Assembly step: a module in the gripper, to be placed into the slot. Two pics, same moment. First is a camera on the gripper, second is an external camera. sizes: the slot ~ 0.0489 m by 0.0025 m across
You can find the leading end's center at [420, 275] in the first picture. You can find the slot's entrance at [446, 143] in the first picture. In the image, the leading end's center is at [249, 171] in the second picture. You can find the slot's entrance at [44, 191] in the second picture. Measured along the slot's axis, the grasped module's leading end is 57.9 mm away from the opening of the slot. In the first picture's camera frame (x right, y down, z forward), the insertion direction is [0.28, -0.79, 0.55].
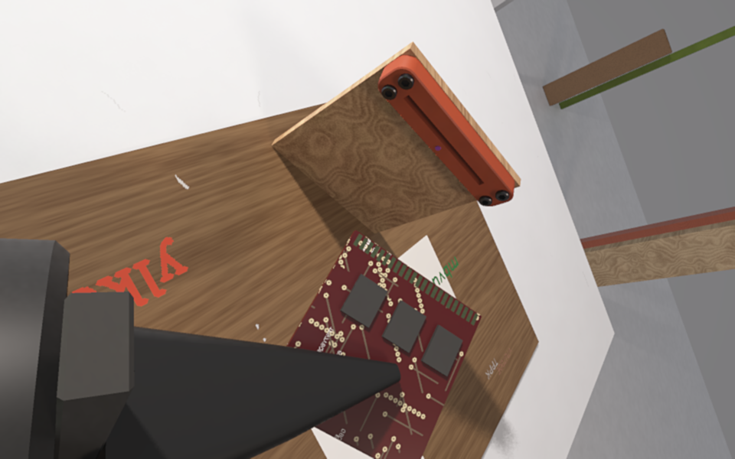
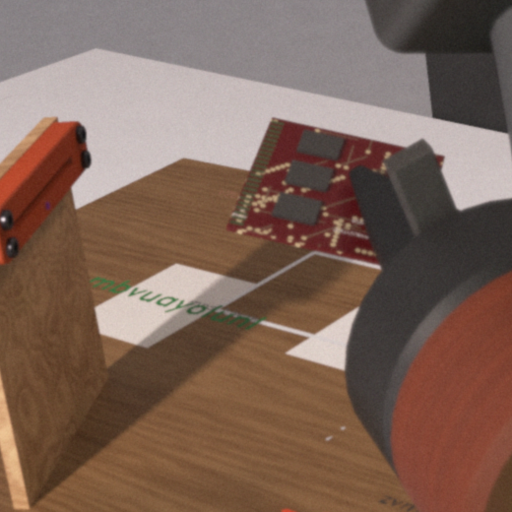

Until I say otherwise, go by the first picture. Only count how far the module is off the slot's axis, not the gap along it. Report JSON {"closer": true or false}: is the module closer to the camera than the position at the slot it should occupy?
{"closer": true}
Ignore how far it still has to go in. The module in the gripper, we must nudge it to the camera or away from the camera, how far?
Away from the camera, 1.0 mm.
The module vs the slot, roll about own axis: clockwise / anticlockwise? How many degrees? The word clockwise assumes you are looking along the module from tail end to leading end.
anticlockwise, 16°
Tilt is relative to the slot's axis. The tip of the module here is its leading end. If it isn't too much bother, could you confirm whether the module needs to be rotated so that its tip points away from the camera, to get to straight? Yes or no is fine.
Yes
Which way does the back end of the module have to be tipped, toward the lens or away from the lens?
Toward the lens
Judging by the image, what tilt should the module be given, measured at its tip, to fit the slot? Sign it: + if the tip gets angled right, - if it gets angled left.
-12°
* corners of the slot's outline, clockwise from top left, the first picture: [403, 98], [408, 94], [484, 183], [479, 185]
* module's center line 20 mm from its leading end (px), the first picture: [389, 336]
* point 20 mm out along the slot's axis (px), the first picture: [436, 182]
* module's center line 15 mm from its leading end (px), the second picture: [304, 183]
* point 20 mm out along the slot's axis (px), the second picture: [114, 187]
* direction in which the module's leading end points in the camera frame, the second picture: [-0.97, -0.22, 0.07]
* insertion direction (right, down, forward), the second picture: [-0.98, 0.06, 0.17]
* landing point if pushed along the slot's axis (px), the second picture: [43, 183]
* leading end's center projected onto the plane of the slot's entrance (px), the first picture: [452, 142]
